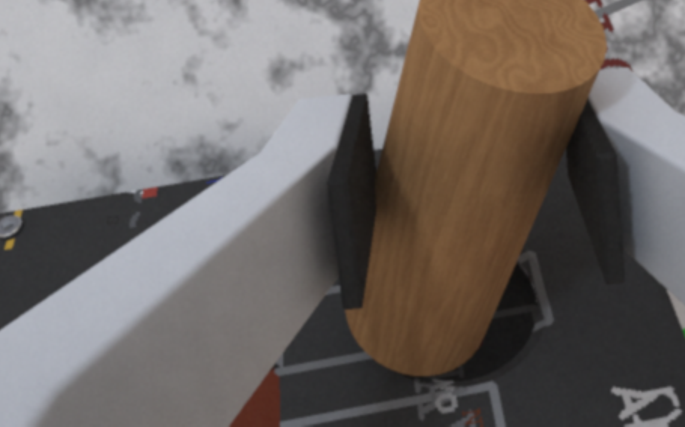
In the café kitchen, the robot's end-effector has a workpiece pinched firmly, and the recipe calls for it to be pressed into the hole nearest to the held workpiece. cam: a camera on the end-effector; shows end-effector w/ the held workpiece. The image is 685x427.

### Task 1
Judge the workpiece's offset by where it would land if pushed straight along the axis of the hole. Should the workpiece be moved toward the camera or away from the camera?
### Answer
away from the camera
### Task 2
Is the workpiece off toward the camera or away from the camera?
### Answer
toward the camera
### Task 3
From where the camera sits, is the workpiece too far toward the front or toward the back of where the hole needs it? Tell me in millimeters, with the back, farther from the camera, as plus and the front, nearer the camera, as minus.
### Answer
-2.3 mm
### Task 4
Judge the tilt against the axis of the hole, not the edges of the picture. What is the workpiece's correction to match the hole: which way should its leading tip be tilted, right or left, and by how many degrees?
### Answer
Right, 16.0 degrees
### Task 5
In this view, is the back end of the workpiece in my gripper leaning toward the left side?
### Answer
No
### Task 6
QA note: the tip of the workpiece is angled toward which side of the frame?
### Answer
Left
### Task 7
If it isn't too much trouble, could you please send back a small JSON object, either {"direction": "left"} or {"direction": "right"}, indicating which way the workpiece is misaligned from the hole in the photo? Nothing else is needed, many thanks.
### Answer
{"direction": "left"}
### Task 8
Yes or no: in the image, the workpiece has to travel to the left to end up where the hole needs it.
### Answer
No
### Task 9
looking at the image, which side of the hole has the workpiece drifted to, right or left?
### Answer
left
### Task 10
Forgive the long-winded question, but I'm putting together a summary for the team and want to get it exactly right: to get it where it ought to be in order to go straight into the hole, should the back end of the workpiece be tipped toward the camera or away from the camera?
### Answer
Away
